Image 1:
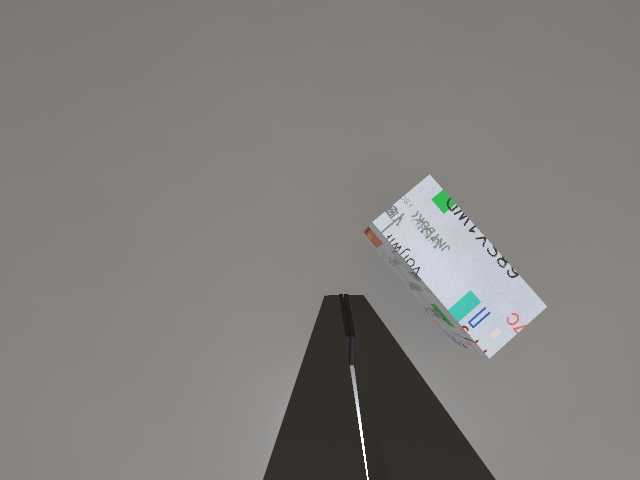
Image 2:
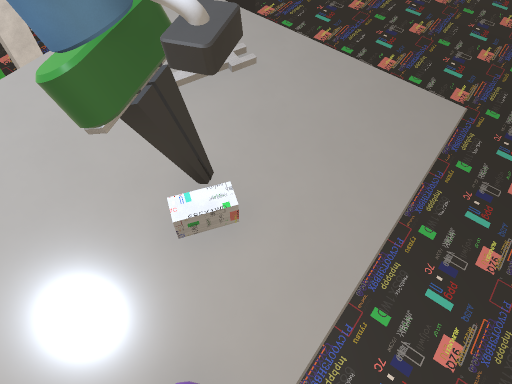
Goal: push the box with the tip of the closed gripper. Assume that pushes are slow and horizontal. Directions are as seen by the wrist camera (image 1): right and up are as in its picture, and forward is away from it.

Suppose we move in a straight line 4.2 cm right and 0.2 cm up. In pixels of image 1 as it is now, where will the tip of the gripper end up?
(443, 301)

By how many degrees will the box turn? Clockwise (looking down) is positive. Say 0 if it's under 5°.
-26

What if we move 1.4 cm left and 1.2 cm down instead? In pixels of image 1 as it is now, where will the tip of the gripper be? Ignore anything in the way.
(310, 333)
